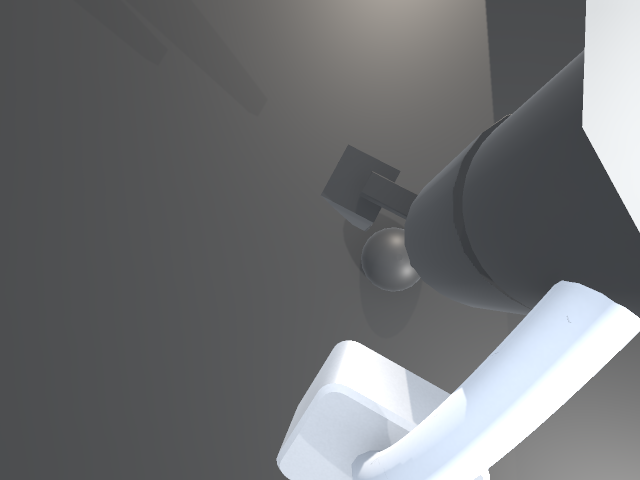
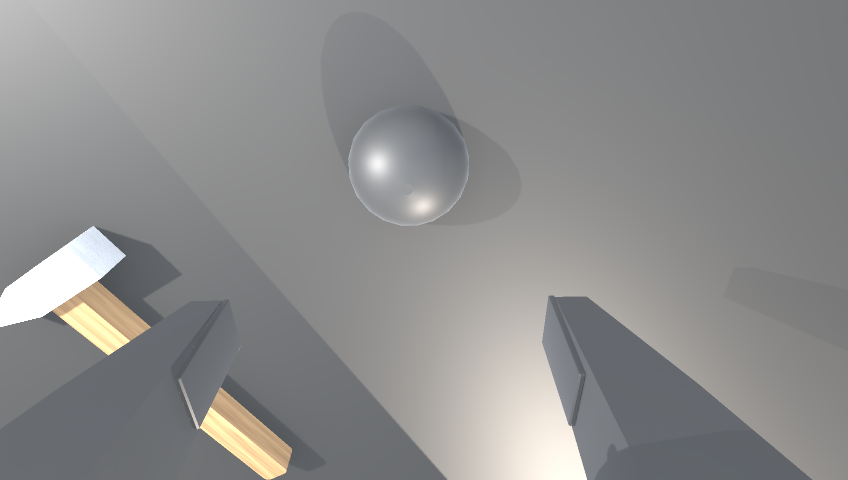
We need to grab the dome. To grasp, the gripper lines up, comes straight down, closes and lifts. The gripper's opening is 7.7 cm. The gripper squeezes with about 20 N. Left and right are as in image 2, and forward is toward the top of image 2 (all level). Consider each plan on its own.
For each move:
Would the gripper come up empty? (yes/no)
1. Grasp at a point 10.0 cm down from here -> yes
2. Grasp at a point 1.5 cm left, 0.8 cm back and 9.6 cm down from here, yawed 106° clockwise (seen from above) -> yes
